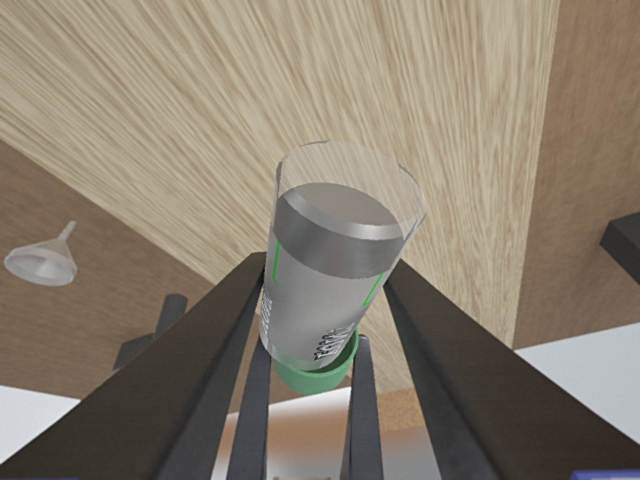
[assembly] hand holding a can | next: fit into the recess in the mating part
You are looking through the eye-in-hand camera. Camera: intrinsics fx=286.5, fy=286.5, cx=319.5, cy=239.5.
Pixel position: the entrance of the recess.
(315,330)

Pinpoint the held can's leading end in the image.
(303,326)

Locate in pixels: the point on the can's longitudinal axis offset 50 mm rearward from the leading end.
(329,252)

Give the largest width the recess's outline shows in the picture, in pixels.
83 px

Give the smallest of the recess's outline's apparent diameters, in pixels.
77 px

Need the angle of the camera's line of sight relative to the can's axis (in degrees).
28.0 degrees

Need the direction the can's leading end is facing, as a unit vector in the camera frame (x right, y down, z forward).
[-0.20, 0.68, 0.71]

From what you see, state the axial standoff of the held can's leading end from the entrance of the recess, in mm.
24.5 mm

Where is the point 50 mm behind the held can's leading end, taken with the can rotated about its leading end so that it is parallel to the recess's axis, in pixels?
(311,250)

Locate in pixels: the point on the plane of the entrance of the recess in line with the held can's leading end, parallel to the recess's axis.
(300,350)

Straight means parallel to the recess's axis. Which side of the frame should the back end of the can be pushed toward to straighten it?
Left

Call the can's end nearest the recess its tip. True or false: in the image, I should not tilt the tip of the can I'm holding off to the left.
True

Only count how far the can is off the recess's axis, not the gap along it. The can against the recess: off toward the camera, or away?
toward the camera

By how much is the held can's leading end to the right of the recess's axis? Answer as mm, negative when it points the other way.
-6.0

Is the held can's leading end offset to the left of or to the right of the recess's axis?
Left
